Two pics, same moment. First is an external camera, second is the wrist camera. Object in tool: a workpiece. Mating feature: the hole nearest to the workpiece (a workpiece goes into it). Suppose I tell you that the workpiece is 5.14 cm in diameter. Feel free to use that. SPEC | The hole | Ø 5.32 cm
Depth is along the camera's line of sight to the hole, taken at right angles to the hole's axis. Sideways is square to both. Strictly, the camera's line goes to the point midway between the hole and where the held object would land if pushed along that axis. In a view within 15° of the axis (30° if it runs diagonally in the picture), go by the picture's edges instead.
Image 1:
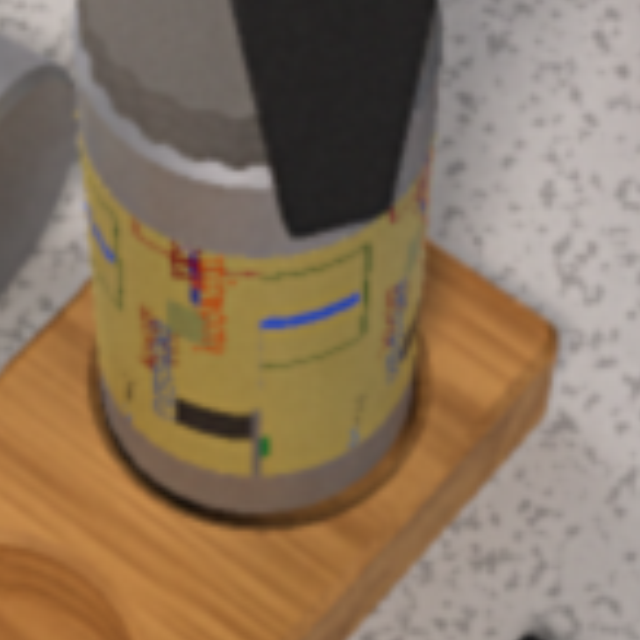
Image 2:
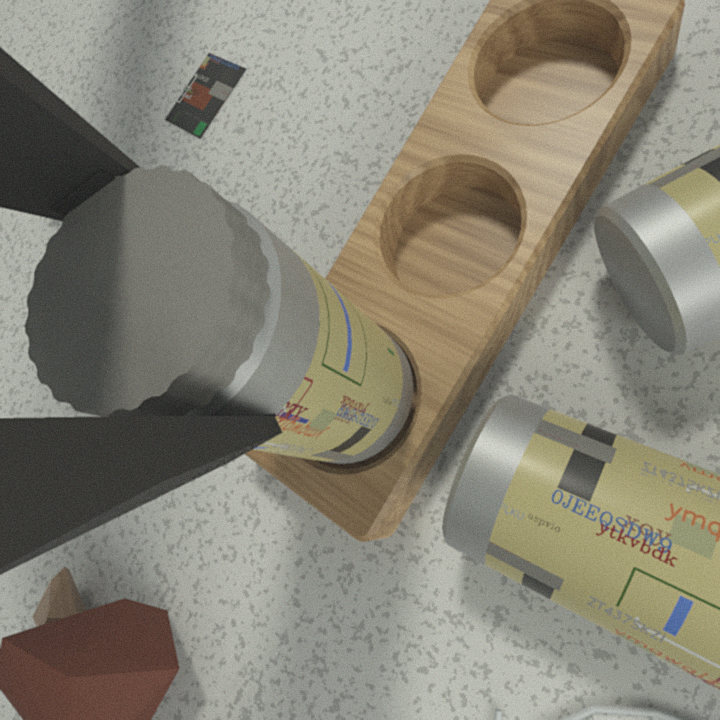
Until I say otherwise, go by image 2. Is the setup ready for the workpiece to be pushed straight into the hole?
No. Move the workpiece 0.9 mm toward the bottom of the picture. Then push it straight in.

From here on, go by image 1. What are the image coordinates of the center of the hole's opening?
(259, 378)

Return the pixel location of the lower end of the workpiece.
(256, 381)

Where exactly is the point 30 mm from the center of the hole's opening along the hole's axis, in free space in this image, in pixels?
(262, 281)

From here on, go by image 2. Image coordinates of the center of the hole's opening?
(345, 394)

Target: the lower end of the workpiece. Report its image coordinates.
(346, 392)

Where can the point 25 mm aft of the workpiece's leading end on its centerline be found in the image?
(317, 378)

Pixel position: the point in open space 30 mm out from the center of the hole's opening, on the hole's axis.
(308, 378)

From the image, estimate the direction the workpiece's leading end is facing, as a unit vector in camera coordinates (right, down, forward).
[0.36, 0.24, 0.90]

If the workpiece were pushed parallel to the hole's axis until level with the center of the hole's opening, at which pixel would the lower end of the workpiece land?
(346, 392)

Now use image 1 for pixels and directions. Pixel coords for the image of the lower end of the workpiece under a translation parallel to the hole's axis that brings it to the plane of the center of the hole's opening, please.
(256, 382)
